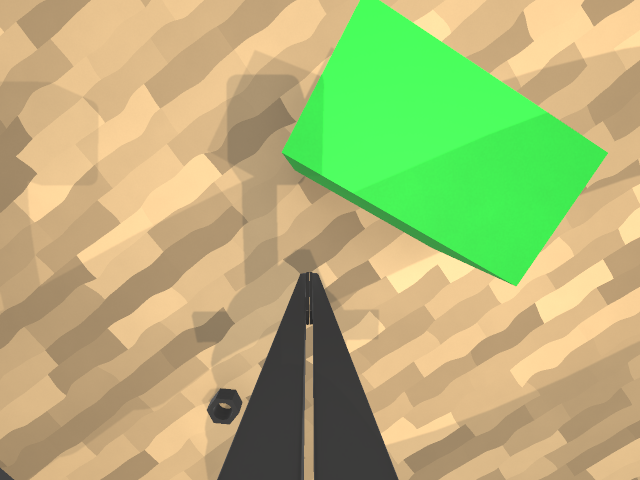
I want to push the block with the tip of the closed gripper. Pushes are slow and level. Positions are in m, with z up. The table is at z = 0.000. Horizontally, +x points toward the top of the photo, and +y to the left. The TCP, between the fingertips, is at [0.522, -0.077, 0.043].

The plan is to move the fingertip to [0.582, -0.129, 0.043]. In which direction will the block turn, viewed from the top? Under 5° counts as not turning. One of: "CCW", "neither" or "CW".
neither

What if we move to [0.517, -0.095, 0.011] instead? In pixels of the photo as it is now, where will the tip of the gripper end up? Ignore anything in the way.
[337, 271]

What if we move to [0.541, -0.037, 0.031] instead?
[234, 240]

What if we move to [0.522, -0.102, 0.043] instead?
[357, 278]

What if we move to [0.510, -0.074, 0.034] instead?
[303, 296]

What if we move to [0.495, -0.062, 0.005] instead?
[287, 302]

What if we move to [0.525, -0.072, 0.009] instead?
[301, 259]
